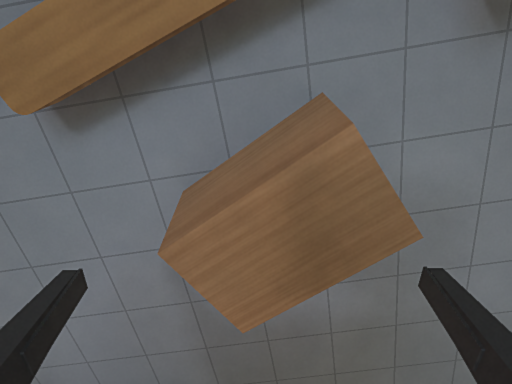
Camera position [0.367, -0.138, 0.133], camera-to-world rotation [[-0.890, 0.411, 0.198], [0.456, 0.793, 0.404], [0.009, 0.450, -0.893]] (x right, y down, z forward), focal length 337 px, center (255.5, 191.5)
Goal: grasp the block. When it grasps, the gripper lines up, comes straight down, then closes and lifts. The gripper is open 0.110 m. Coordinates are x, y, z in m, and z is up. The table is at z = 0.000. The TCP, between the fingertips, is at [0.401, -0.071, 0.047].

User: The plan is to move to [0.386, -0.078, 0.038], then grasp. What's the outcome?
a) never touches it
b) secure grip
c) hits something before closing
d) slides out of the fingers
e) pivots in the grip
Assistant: b

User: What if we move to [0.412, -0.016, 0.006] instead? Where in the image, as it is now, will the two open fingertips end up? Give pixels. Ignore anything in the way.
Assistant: [175, 306] and [390, 304]
